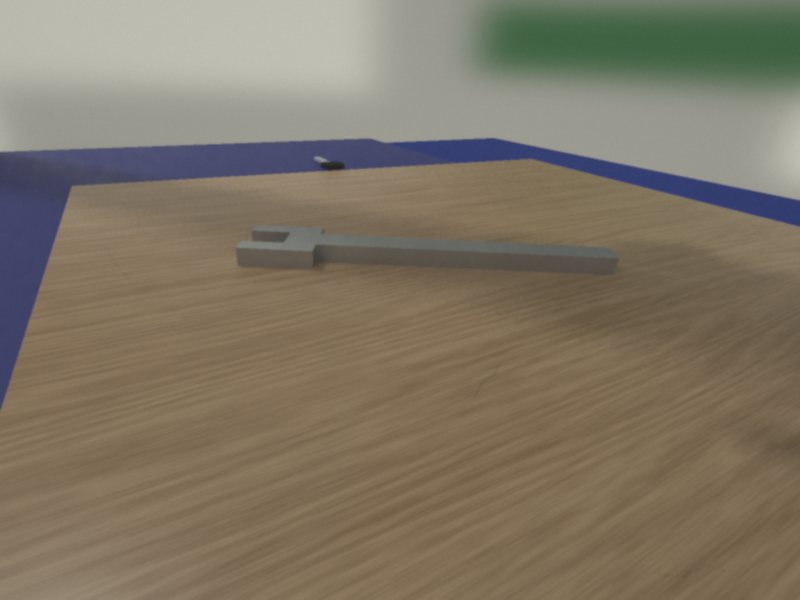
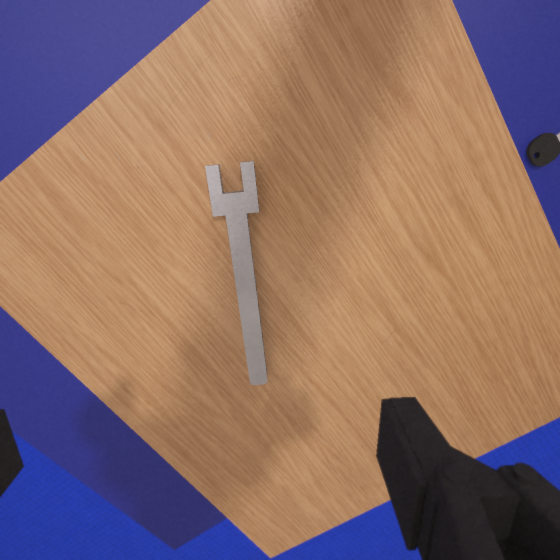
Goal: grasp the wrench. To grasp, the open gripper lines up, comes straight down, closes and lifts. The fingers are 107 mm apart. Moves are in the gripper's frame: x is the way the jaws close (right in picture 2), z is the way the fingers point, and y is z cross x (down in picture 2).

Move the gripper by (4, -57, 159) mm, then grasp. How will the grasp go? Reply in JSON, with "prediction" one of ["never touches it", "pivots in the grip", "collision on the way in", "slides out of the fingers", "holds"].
{"prediction": "holds"}
